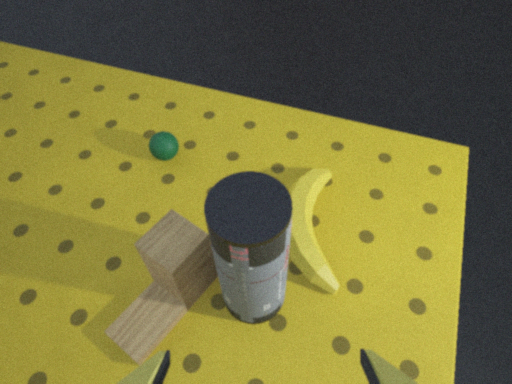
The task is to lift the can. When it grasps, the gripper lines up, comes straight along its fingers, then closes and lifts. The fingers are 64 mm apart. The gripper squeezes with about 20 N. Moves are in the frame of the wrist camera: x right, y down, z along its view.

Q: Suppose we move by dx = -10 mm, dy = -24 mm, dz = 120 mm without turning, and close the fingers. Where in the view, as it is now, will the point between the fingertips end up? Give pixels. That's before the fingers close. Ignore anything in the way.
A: (244, 241)

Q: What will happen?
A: It's held firmly, and lifts cleanly.
